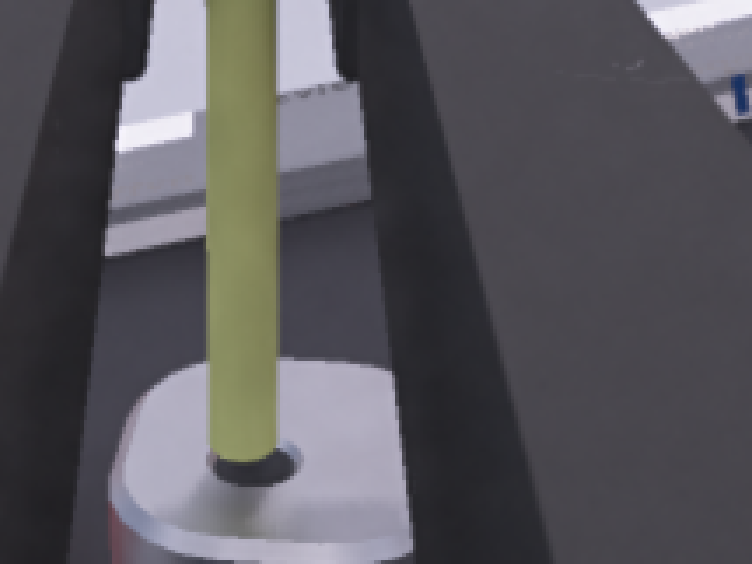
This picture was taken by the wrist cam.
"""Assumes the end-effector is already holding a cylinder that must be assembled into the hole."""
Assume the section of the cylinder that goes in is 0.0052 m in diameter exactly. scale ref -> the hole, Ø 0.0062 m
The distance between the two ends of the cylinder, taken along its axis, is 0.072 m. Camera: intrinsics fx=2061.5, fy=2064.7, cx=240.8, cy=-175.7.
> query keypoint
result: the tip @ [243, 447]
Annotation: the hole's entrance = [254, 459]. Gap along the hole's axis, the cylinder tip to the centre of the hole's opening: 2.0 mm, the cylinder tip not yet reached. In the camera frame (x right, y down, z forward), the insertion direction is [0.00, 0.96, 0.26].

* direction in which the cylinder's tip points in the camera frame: [0.00, 0.97, 0.22]
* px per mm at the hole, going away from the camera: 7.4
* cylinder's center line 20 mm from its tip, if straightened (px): [243, 203]
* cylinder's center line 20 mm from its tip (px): [242, 198]
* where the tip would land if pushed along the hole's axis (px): [243, 471]

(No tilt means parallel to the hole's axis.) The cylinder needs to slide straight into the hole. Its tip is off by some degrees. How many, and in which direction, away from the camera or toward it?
2 degrees, toward the camera.

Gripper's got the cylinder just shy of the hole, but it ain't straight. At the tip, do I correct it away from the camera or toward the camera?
Away
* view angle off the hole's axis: 58 degrees
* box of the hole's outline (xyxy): [213, 437, 295, 483]

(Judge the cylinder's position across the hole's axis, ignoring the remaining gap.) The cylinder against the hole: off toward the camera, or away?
toward the camera

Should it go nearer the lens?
No
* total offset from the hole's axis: 1.8 mm
